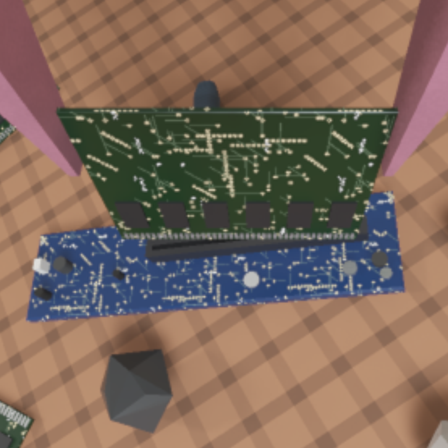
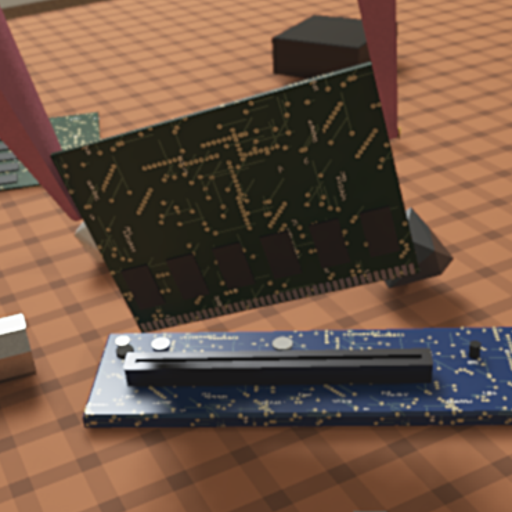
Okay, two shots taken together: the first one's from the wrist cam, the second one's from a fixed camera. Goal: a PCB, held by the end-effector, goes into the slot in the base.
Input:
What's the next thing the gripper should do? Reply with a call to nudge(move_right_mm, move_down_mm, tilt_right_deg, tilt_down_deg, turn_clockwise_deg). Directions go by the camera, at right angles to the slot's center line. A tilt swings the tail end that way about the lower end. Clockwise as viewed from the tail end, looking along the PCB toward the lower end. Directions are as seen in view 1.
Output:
nudge(0.2, -7.0, -14, 5, 0)
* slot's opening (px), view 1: x=250, y=236
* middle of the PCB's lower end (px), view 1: x=239, y=237
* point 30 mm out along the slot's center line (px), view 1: x=228, y=201
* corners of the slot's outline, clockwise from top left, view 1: x=155, y=245, x=355, y=222, x=356, y=227, x=154, y=250
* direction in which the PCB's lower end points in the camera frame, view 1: [0.00, 0.45, 0.89]
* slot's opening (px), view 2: x=275, y=358
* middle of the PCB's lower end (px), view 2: x=275, y=303
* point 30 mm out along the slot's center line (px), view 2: x=271, y=273
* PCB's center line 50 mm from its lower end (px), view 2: x=221, y=160
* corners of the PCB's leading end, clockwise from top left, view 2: x=148, y=329, x=412, y=271, x=413, y=274, x=147, y=333
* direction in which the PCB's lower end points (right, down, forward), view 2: [0.32, 0.74, 0.60]
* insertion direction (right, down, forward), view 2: [0.08, 0.82, 0.57]
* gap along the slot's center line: 15 mm
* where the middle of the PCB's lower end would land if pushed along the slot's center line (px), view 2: x=277, y=344
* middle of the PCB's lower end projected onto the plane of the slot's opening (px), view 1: x=250, y=252

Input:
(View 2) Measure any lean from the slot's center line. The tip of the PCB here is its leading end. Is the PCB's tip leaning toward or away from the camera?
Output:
It's leaning away from the camera.

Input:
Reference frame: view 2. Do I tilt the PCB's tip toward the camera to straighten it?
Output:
Yes.
